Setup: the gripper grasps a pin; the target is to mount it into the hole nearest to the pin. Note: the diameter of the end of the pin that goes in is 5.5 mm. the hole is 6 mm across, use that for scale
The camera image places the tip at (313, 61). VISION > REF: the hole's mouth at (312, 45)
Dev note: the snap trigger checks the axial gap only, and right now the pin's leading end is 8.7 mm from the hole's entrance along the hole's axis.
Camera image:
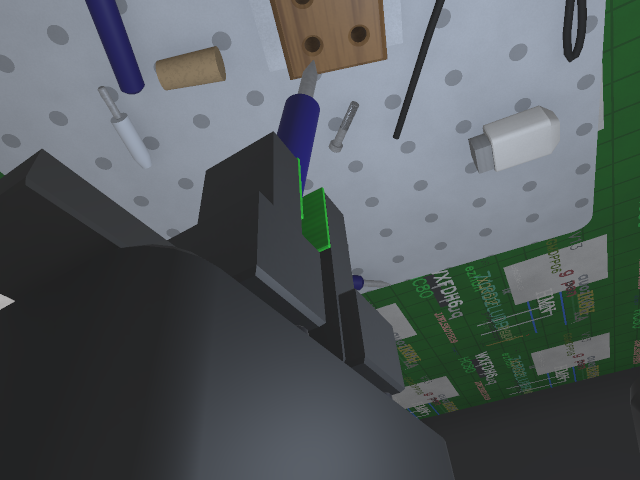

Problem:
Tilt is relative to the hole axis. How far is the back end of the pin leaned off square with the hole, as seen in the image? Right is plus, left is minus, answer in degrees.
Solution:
-13°
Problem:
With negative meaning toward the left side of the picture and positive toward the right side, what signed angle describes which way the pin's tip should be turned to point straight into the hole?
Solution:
-13°
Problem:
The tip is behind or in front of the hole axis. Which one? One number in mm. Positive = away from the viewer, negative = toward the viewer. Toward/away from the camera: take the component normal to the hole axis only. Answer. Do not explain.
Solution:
1.6
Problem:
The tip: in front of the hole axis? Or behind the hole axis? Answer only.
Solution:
behind
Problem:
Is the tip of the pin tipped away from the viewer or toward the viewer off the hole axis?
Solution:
toward
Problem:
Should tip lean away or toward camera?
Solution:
away
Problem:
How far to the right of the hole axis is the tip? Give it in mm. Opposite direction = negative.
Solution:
-0.4
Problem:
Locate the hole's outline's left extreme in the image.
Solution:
(304, 47)
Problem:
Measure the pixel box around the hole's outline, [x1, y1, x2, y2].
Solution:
[304, 38, 320, 53]
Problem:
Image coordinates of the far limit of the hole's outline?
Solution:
(313, 53)
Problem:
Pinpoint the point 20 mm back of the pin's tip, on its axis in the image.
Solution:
(305, 96)
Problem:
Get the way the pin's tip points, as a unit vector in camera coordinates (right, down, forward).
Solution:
[0.14, -0.83, 0.54]
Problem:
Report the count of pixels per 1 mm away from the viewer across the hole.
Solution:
2.6
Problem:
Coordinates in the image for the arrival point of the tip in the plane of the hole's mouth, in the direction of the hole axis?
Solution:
(312, 50)
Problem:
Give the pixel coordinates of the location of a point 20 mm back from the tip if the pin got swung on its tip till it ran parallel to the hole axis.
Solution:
(316, 89)
